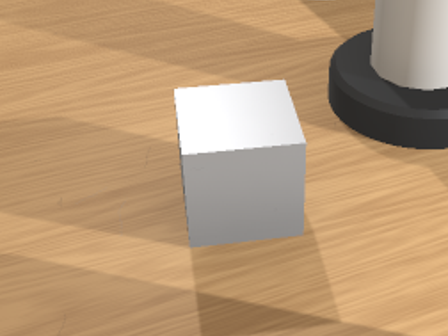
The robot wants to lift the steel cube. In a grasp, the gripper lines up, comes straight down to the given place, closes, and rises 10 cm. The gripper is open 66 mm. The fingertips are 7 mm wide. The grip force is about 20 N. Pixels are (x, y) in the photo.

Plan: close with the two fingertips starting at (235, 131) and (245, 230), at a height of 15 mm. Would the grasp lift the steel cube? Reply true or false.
true
